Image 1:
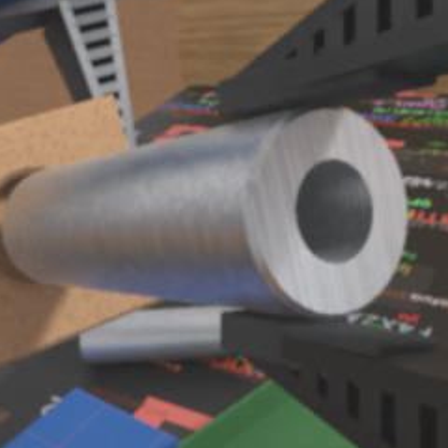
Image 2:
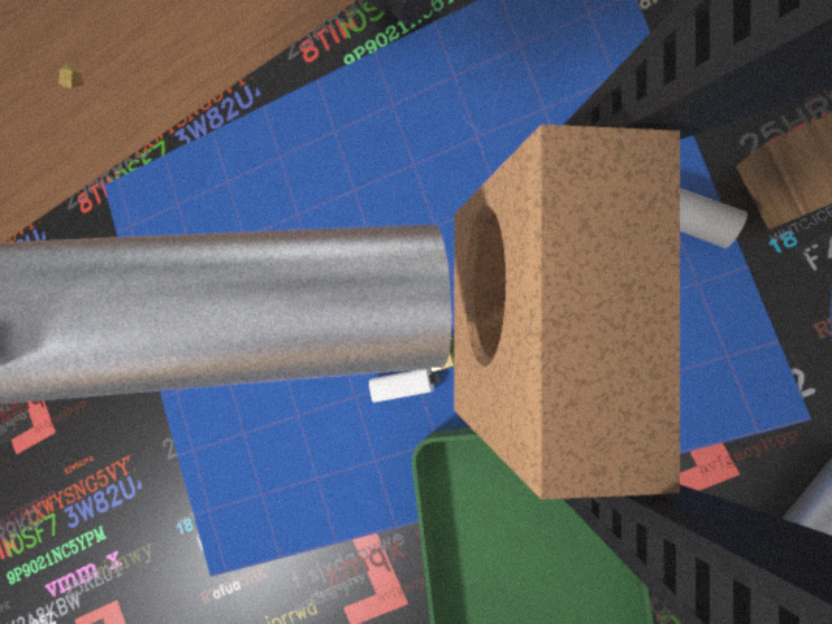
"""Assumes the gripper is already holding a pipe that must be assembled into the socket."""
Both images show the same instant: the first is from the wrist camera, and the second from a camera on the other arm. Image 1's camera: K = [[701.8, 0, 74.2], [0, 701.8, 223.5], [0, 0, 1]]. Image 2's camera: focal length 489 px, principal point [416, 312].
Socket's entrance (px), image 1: [37, 229]
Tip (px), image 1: [56, 226]
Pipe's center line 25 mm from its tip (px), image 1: [99, 224]
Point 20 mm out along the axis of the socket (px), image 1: [62, 229]
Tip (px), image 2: [436, 295]
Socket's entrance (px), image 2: [482, 286]
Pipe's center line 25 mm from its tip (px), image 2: [321, 303]
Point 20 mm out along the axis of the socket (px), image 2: [392, 286]
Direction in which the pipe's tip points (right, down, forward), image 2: [0.99, -0.07, 0.13]
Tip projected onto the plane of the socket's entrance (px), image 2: [482, 296]
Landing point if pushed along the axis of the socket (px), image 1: [43, 226]
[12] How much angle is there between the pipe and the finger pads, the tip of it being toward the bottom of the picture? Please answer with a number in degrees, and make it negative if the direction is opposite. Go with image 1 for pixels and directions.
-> +1.7
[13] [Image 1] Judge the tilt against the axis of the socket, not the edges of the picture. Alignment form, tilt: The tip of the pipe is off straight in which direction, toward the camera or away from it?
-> The tip is off straight by 3.4° toward the camera.
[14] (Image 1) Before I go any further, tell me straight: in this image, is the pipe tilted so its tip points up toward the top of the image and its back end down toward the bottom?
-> No
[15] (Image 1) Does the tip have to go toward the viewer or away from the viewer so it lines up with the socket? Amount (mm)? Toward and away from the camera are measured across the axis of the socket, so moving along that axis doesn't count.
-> 2.0 mm toward
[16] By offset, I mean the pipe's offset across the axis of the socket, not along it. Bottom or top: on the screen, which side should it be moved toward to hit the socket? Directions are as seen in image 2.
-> top
